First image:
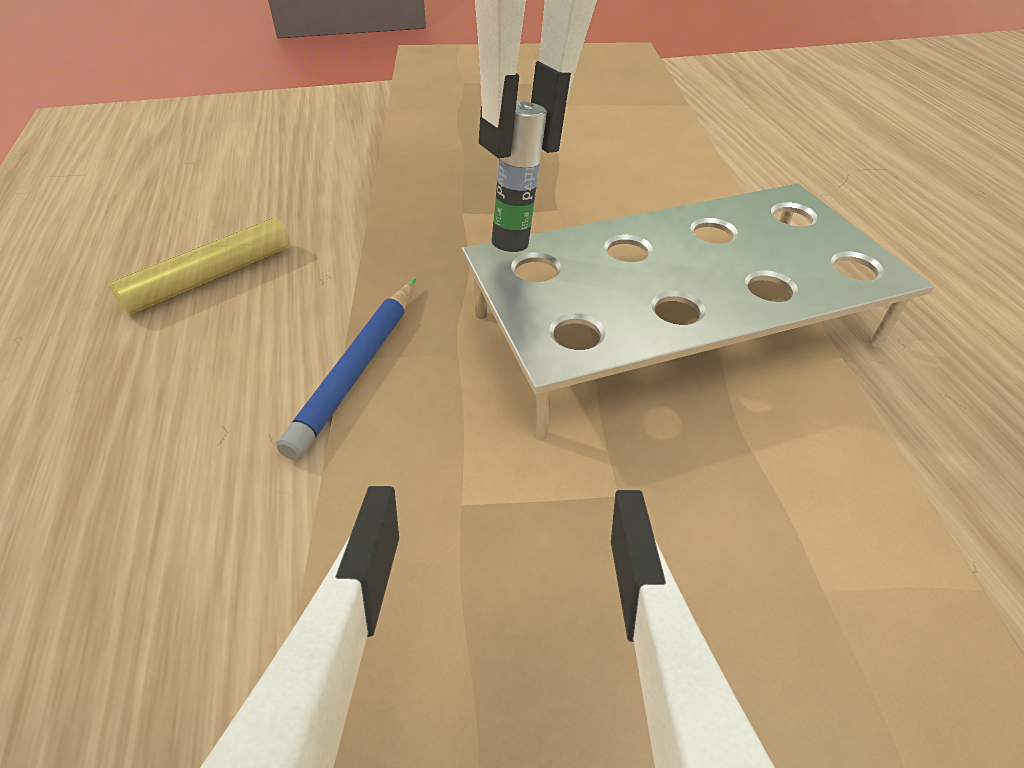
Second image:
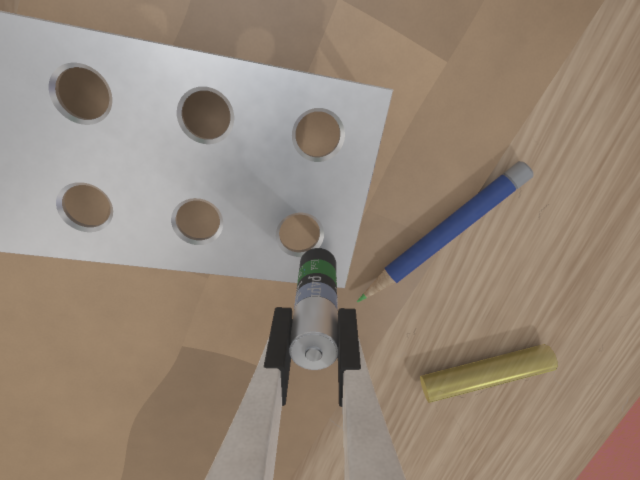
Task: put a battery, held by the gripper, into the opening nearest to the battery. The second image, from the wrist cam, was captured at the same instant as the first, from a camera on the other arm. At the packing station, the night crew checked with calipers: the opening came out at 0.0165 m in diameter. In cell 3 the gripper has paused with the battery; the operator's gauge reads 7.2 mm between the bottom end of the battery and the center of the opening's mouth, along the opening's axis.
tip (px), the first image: [509, 243]
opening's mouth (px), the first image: [536, 266]
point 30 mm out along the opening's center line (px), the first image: [539, 196]
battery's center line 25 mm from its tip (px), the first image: [517, 180]
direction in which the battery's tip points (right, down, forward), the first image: [-0.11, 0.76, 0.64]
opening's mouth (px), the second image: [300, 235]
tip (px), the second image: [318, 263]
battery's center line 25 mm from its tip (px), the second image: [316, 300]
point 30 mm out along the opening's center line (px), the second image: [306, 271]
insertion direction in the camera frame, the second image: [-0.12, -0.41, 0.90]
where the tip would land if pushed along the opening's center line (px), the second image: [316, 255]
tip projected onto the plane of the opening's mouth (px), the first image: [509, 259]

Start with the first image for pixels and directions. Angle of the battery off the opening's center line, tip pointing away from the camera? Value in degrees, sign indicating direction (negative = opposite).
-6

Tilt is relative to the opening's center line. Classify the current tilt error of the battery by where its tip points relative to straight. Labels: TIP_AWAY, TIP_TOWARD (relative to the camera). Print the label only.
TIP_TOWARD

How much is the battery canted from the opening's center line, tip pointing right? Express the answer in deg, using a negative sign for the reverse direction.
-5

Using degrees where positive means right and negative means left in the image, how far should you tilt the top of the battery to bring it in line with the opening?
-5°

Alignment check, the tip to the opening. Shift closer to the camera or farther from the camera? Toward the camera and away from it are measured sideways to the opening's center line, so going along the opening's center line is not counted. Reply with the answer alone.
closer

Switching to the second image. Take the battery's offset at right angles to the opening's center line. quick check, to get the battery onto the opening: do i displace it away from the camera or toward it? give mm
toward the camera, 10.2 mm

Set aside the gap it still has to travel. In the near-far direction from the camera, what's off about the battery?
It's too far from the camera.
